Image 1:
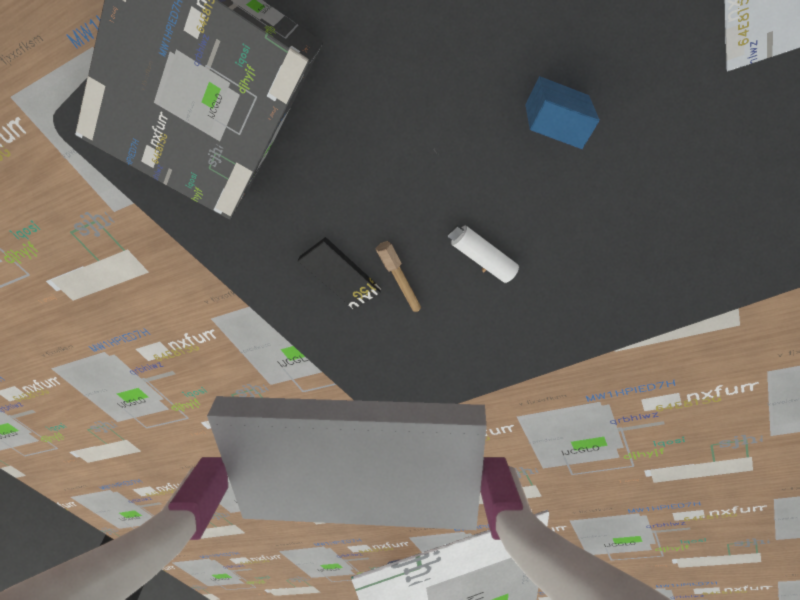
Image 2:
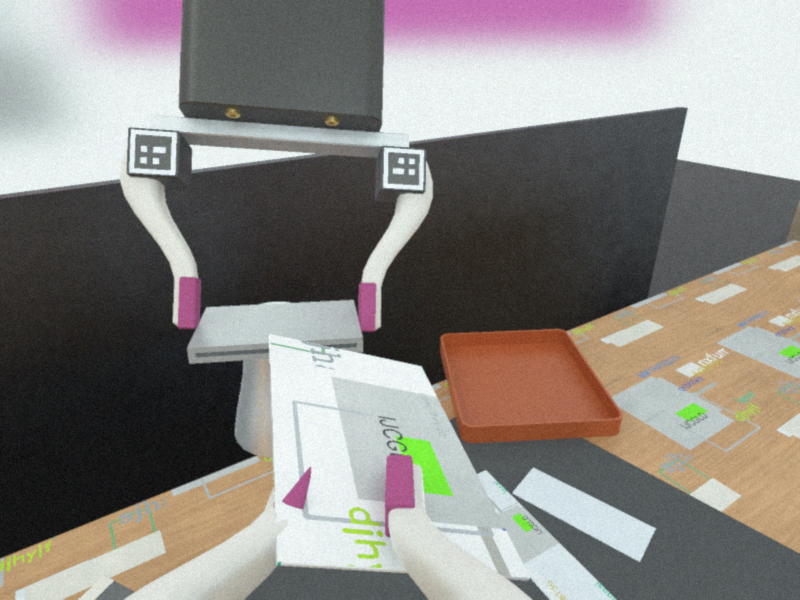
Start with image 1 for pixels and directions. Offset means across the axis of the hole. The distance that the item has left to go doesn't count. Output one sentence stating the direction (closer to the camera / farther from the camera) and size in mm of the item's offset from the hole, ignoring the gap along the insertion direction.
The item is 4.0 mm closer to the camera.
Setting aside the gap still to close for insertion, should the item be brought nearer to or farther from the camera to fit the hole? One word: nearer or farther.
farther
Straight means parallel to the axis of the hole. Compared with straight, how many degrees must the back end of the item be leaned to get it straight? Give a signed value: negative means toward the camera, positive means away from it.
-4°
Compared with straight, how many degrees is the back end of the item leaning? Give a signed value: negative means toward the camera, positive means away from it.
+4°
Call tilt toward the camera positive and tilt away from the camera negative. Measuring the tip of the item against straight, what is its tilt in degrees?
+4°
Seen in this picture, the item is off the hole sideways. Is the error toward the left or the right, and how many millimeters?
Toward the right, 23.6 mm
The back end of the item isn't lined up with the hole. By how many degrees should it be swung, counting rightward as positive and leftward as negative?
-4°
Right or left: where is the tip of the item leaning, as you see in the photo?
left
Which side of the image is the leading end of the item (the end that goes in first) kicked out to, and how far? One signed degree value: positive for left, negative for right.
4°
